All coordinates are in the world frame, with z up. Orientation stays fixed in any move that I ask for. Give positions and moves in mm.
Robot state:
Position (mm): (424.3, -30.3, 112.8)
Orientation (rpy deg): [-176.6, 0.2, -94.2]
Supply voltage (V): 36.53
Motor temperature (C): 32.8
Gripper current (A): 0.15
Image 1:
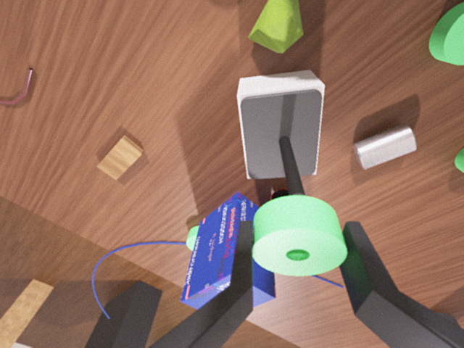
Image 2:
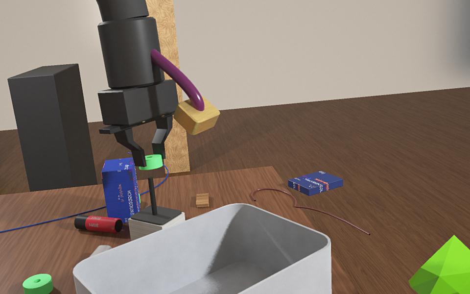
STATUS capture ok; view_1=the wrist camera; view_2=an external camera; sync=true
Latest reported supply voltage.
36.53 V

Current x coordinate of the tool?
424.3 mm
